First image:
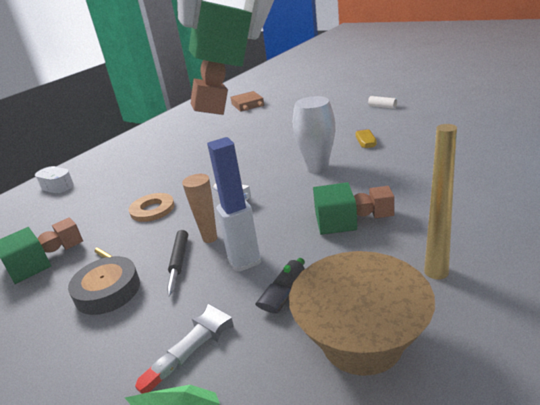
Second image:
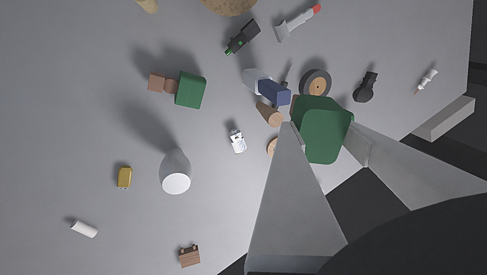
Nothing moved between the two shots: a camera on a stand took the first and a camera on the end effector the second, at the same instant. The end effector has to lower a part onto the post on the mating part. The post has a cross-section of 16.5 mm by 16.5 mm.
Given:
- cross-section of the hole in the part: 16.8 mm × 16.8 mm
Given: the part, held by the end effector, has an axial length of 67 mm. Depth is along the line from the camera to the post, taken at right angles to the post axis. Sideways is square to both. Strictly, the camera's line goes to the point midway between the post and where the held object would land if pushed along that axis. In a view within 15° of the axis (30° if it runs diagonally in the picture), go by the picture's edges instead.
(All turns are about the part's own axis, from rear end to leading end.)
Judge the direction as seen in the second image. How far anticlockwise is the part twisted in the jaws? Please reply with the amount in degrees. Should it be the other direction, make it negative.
-8
